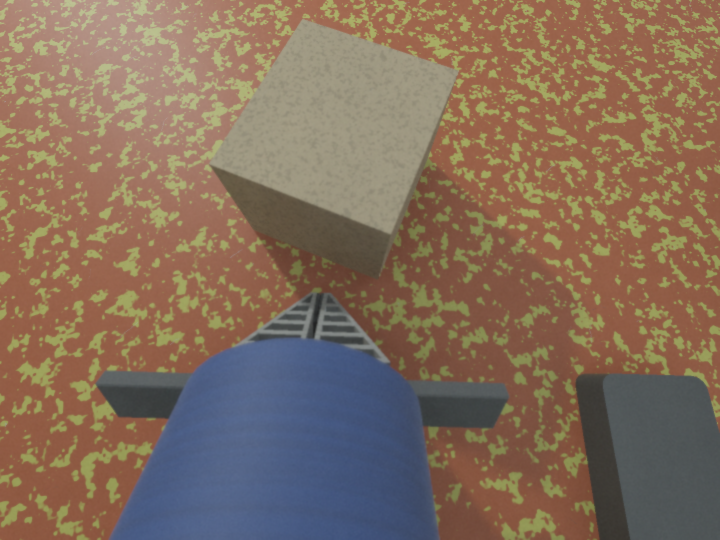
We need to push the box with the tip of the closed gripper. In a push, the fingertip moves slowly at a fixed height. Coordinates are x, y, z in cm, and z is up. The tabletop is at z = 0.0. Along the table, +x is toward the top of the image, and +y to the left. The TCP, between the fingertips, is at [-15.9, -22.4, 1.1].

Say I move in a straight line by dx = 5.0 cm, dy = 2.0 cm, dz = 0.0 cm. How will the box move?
It slides, and turns clockwise by about 20° (seen from above).

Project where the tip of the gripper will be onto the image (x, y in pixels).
[285, 208]

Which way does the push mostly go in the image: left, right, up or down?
up

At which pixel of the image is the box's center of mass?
[343, 160]
